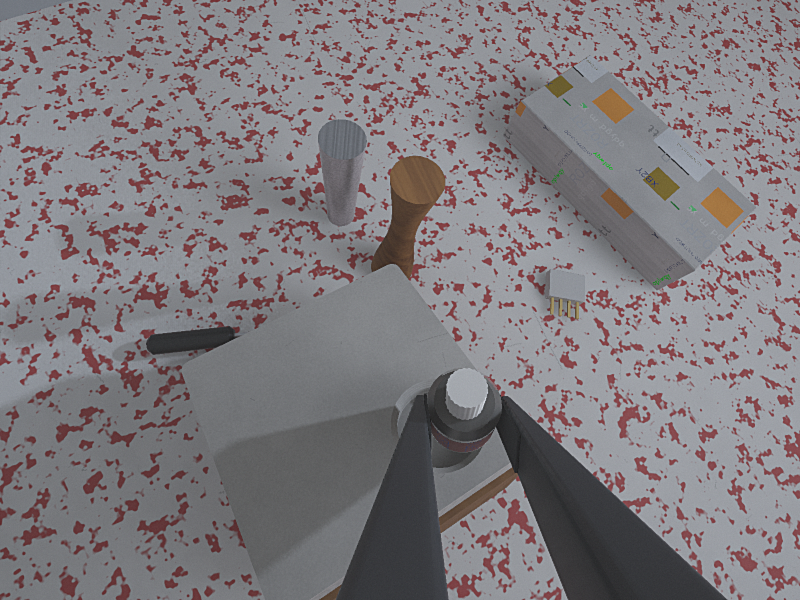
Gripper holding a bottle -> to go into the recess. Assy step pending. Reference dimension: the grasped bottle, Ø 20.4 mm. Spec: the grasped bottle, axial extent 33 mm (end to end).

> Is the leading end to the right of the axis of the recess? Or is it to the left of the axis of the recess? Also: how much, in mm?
6.4 mm right
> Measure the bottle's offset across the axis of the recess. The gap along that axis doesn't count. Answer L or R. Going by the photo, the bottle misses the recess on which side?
R
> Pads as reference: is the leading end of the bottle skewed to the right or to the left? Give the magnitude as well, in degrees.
4° right
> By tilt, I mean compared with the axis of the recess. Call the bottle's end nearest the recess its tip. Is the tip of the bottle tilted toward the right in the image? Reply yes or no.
yes
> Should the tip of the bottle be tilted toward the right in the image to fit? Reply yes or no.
no
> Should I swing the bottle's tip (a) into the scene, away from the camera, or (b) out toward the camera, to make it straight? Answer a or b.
b
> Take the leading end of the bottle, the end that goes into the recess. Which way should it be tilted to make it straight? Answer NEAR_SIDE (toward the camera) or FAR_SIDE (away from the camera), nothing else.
NEAR_SIDE
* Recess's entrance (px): [438, 423]
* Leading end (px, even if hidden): [460, 419]
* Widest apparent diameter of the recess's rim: 84 px
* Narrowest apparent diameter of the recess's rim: 80 px
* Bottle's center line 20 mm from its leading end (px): [464, 401]
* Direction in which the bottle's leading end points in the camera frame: [0.07, 0.48, 0.88]
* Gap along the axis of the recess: 4.1 mm
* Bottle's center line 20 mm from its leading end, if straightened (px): [468, 396]
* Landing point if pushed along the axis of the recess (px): [459, 423]
